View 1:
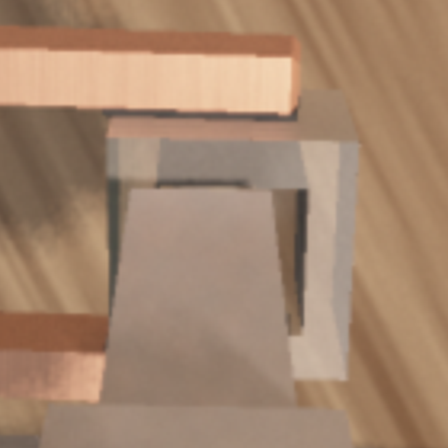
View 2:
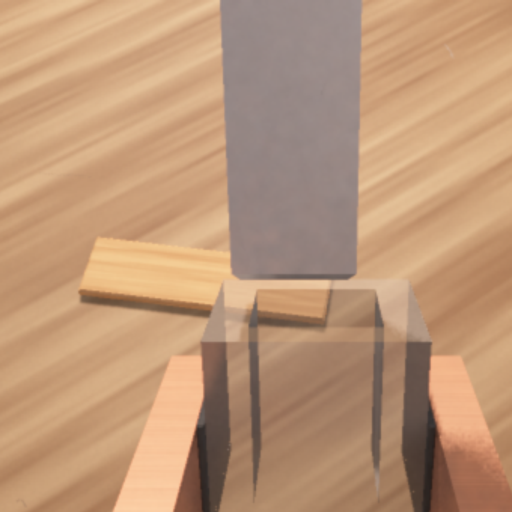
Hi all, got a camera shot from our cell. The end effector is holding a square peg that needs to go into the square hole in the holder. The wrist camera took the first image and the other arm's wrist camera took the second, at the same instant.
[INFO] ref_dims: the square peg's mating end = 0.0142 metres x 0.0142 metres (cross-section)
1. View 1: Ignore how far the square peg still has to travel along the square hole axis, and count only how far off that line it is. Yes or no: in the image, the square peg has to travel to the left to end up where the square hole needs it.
No
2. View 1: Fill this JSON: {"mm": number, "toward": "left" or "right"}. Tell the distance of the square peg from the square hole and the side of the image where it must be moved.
{"mm": 3.2, "toward": "right"}
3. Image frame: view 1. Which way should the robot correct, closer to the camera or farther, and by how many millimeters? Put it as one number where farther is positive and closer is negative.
+2.6 mm
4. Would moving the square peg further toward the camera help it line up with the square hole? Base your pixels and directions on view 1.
No
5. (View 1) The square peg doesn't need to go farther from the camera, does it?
Yes, it does.
